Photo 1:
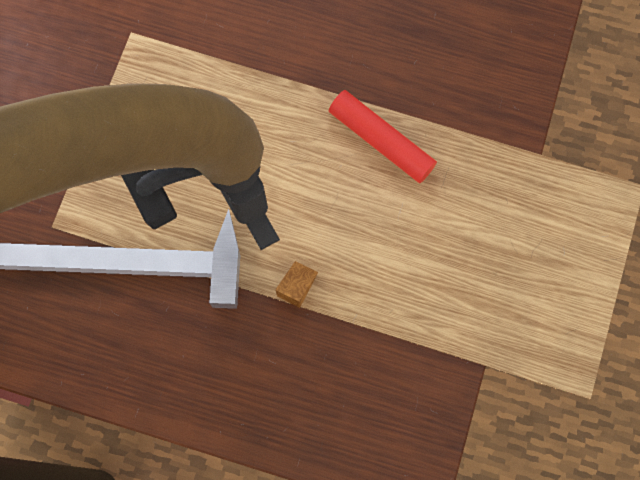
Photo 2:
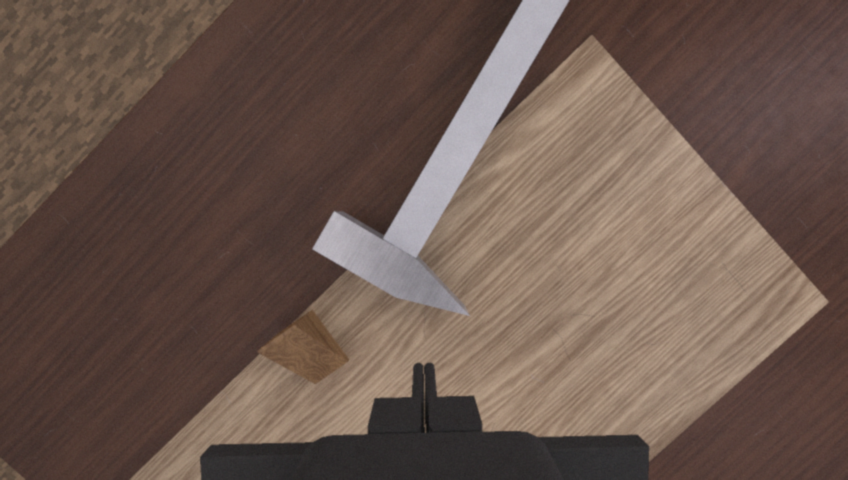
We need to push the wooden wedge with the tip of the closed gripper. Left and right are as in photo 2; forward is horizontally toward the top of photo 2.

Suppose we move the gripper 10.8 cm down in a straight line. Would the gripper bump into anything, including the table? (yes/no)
yes
